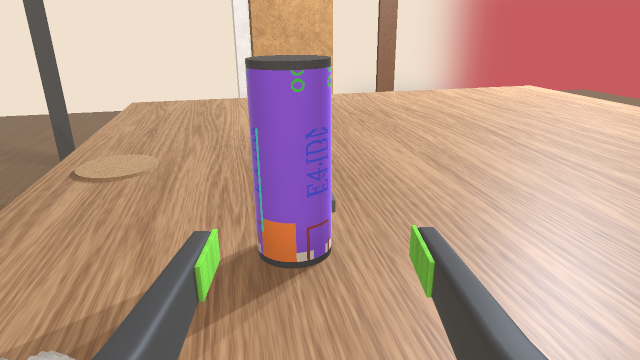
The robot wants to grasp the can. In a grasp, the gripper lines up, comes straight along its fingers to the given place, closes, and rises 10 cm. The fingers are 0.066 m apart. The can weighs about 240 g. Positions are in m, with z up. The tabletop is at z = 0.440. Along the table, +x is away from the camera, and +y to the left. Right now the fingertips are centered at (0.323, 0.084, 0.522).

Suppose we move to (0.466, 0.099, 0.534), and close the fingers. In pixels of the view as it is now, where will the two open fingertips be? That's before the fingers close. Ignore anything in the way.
(242, 122) and (343, 121)

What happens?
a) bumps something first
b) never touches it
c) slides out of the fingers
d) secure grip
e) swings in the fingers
d

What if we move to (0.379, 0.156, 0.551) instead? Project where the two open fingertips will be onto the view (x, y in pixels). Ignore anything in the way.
(79, 127) and (227, 124)

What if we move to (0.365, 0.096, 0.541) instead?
(207, 157) and (363, 155)

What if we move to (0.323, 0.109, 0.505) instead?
(154, 288) and (337, 284)

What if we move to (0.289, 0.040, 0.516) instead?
(353, 323) and (592, 318)

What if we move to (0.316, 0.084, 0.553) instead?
(205, 166) and (420, 163)

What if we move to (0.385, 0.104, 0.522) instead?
(205, 181) and (342, 179)

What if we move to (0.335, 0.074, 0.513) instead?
(254, 250) and (428, 246)
